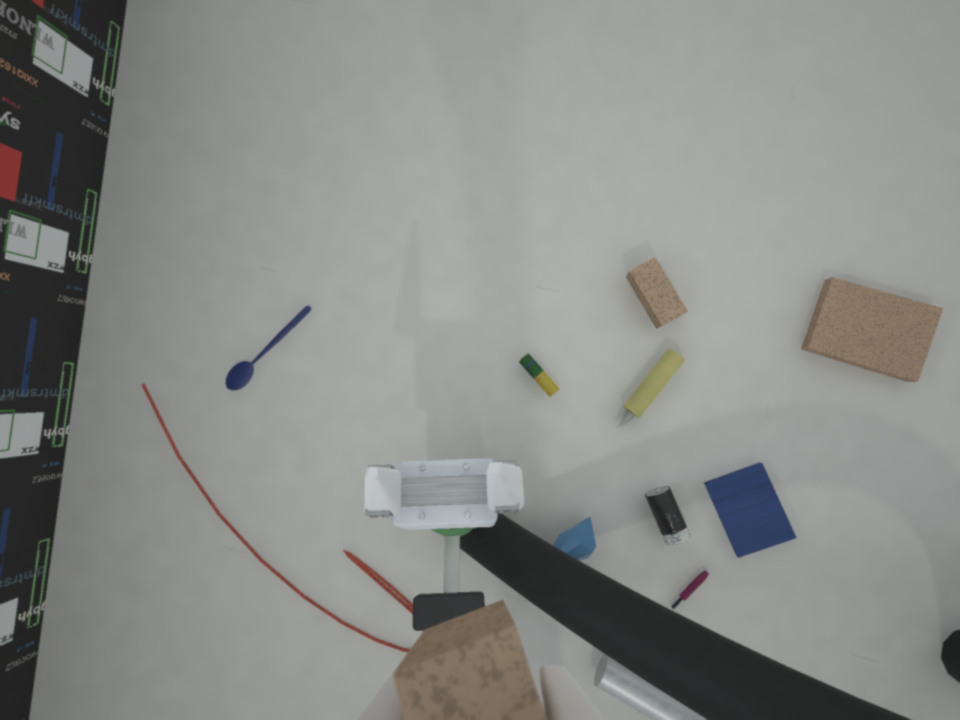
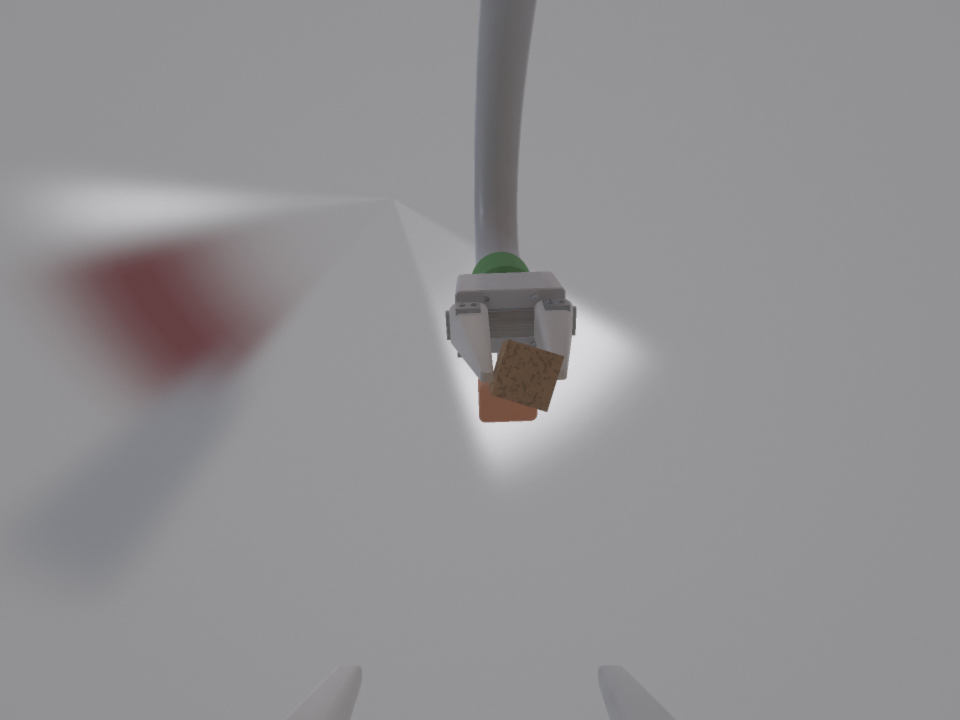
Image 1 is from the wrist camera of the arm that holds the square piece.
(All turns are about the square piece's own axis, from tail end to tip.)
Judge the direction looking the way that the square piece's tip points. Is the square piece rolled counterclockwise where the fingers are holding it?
Yes

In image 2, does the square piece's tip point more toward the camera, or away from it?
Toward

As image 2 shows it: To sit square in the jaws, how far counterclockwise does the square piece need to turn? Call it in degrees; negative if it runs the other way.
19.1
